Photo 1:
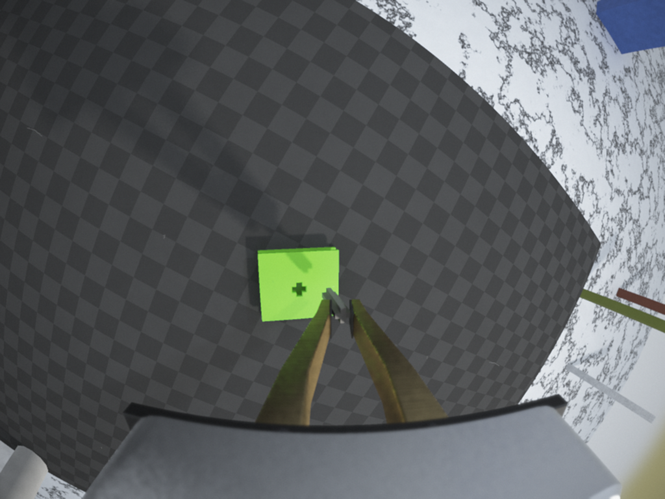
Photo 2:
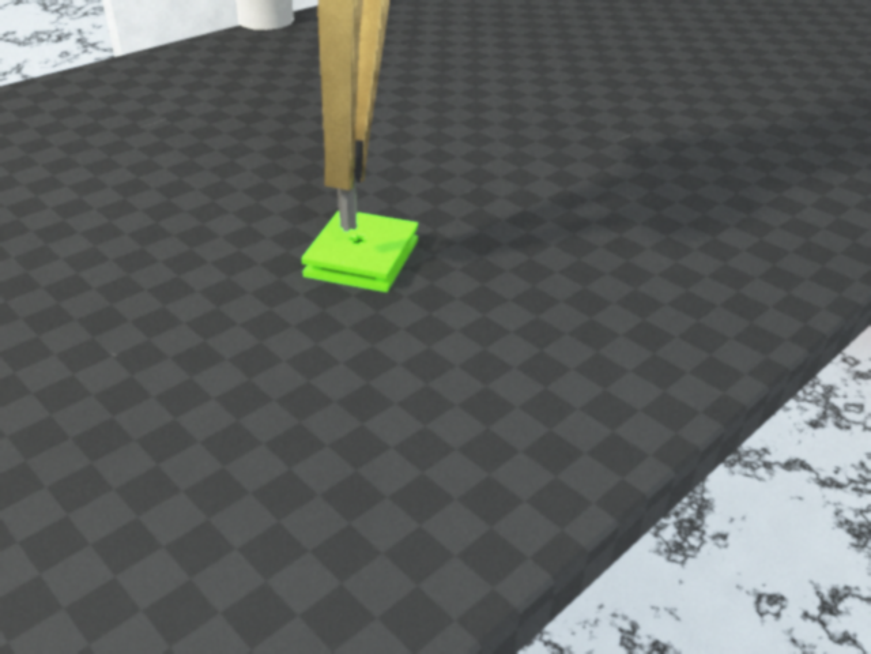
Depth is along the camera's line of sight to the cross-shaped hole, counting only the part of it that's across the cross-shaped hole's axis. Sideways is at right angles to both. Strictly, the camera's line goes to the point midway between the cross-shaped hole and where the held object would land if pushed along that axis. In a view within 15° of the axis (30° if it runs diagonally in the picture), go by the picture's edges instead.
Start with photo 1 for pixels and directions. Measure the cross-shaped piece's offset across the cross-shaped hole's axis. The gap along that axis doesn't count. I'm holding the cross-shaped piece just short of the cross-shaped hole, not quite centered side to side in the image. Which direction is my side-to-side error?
Rightward.
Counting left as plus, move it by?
15 mm
